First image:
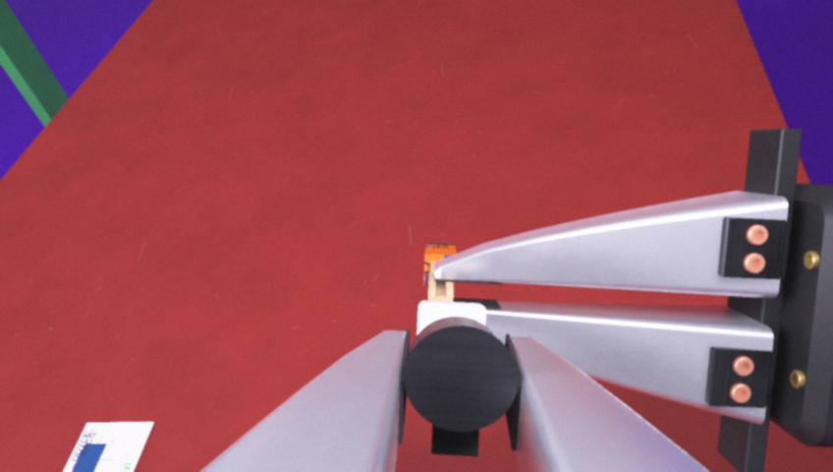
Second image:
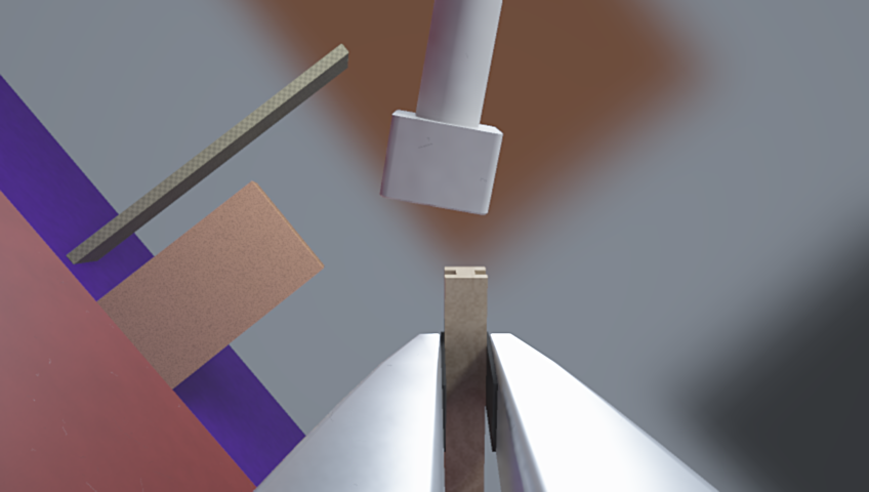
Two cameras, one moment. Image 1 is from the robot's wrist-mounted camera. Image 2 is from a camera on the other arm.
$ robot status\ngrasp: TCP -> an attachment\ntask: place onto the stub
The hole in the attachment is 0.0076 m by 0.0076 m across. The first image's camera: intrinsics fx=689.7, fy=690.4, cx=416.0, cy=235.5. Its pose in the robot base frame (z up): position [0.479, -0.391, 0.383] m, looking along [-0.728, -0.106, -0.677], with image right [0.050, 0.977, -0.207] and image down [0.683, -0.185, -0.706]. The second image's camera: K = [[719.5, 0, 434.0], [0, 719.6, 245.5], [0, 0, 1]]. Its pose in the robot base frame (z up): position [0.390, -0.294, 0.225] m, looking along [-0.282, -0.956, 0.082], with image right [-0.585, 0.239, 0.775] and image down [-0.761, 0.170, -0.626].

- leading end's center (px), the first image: (449, 333)
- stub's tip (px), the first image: (440, 301)
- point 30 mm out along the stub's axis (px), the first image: (440, 329)
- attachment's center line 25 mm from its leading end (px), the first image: (452, 343)
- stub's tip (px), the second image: (465, 272)
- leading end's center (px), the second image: (433, 197)
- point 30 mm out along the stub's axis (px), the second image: (467, 92)
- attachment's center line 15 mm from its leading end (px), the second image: (449, 105)
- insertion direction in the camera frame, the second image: [0.00, 0.97, 0.23]
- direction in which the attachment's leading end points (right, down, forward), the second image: [-0.17, 0.96, 0.22]
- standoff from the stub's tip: 13.3 mm
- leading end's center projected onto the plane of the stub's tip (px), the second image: (433, 276)
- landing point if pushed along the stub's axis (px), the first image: (448, 321)
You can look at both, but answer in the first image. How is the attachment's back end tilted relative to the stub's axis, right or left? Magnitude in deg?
0°
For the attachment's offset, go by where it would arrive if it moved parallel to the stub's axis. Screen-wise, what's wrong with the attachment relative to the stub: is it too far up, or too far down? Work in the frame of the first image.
It's too far down on the screen.
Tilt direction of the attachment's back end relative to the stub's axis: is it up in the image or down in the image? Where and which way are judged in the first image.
up
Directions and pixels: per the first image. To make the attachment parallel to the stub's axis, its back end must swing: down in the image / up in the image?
down
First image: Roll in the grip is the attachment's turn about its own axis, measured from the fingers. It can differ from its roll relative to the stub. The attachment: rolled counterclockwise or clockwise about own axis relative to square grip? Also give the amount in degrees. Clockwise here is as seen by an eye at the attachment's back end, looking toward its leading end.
0°
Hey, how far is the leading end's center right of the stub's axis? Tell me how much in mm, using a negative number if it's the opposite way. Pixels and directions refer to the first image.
2.4
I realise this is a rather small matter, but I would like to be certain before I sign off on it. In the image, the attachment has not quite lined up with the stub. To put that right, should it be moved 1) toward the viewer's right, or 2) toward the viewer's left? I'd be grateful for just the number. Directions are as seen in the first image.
2
